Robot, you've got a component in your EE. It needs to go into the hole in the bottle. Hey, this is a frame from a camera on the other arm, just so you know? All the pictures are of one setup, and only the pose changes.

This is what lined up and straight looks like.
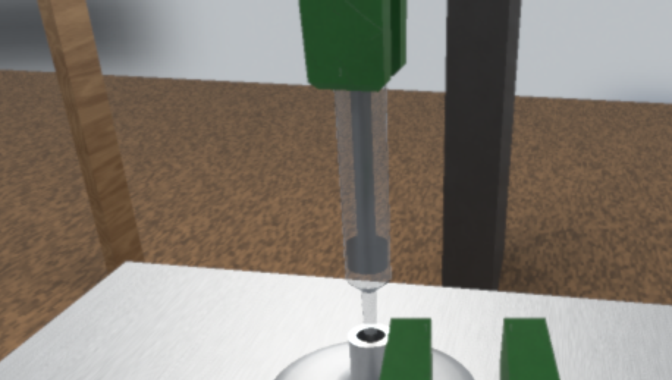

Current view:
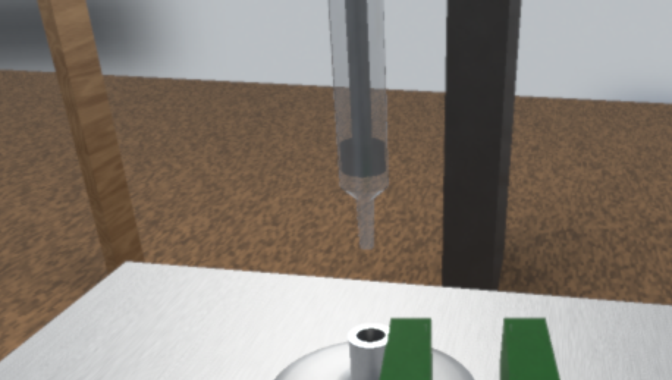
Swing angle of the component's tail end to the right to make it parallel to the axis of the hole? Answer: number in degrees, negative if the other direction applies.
0
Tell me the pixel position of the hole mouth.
x=370, y=335

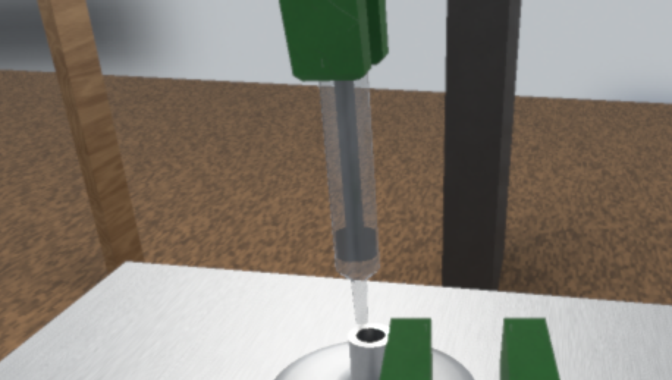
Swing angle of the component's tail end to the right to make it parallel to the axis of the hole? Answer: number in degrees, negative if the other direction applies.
1
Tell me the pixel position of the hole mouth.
x=370, y=335

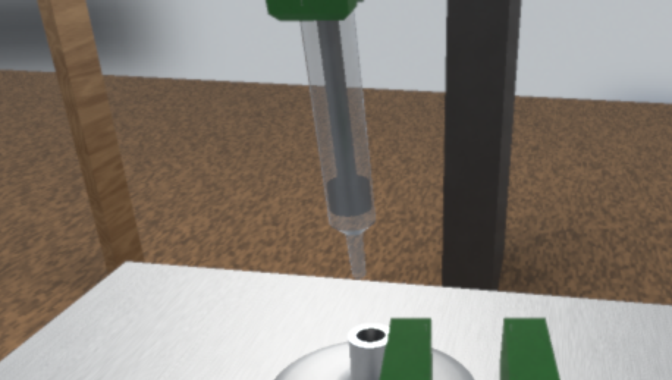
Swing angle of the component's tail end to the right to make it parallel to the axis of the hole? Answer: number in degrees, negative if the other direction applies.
4
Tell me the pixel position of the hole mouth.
x=370, y=335

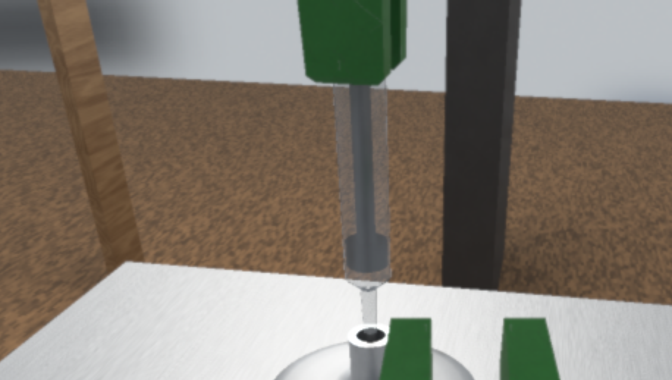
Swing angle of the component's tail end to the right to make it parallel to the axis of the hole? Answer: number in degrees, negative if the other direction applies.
0
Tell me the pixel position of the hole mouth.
x=370, y=335

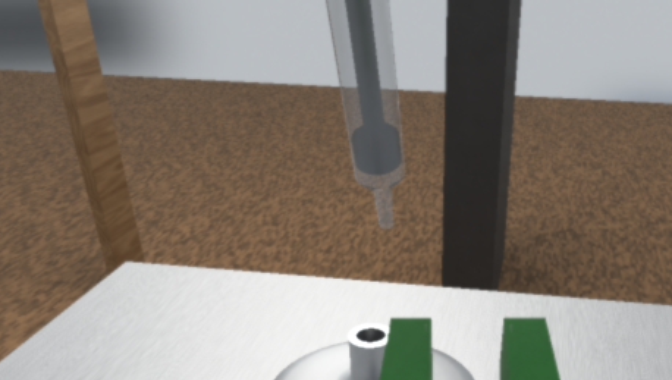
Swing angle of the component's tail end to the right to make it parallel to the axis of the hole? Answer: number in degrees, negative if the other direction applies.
5
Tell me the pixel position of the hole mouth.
x=370, y=335

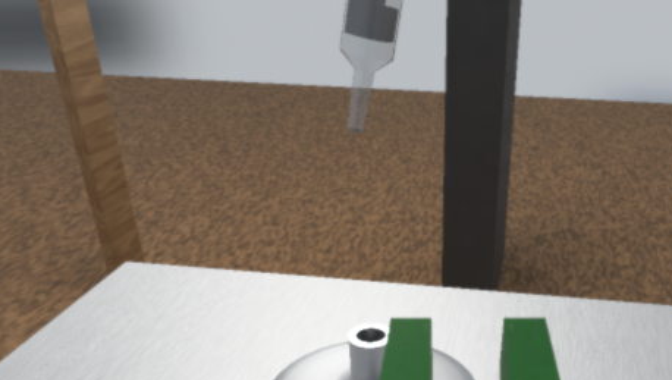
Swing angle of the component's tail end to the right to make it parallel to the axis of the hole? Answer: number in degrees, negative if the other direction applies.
-11
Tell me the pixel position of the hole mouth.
x=370, y=335

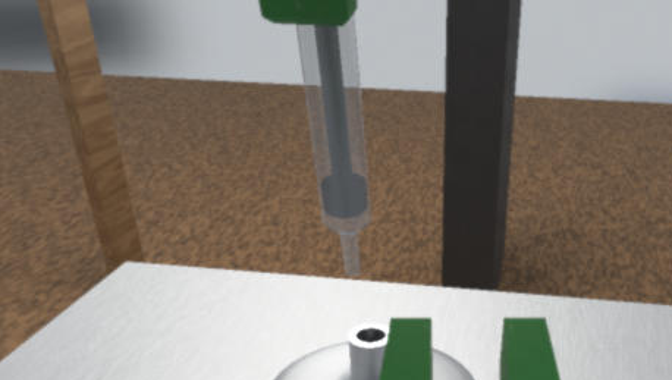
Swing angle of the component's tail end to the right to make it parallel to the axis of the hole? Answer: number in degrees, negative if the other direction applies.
2
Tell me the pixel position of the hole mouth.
x=370, y=335
